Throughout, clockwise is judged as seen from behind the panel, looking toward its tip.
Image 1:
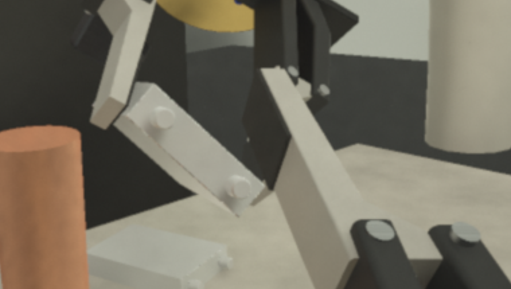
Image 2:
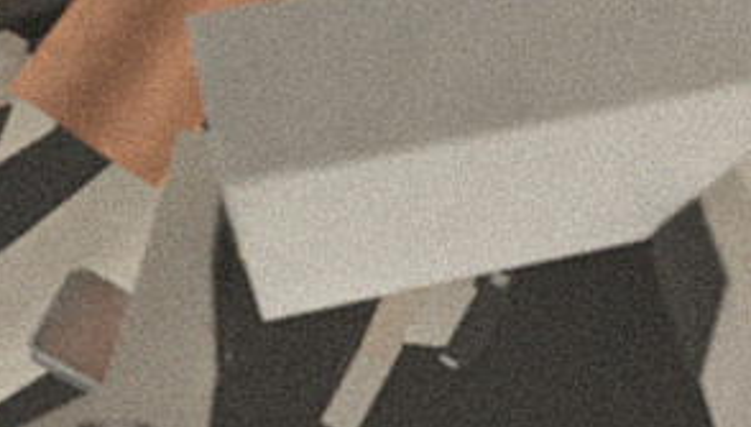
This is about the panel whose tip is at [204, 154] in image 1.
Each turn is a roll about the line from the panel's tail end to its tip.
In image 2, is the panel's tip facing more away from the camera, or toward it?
away

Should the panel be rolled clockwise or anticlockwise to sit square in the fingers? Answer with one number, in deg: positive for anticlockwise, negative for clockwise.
-14
